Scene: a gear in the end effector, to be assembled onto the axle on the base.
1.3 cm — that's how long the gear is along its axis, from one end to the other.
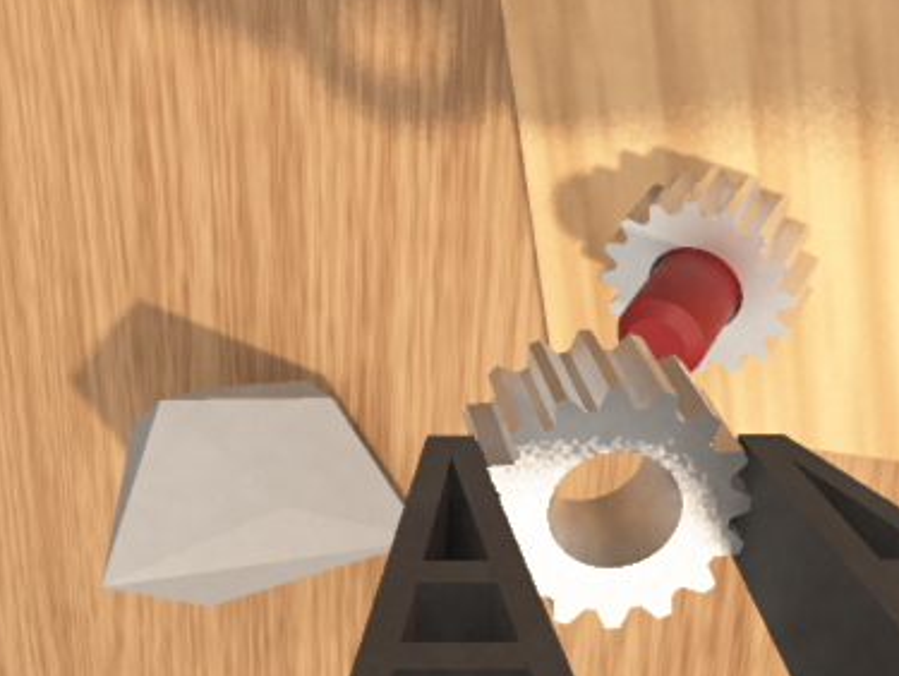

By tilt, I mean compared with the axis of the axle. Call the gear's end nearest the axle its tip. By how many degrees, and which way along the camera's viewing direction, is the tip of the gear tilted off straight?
21° away from the camera
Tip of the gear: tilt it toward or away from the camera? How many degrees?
Toward, 21°
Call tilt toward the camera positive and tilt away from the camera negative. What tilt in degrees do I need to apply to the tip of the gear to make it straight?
+21°
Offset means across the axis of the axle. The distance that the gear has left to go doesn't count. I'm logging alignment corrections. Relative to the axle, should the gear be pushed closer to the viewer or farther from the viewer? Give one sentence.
It should be pushed farther from the viewer.
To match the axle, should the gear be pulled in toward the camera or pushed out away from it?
Pushed out
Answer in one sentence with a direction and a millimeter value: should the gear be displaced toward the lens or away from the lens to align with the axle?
It should be displaced 14.6 mm away from the lens.
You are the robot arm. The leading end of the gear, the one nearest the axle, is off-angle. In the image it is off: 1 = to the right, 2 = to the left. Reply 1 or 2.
2
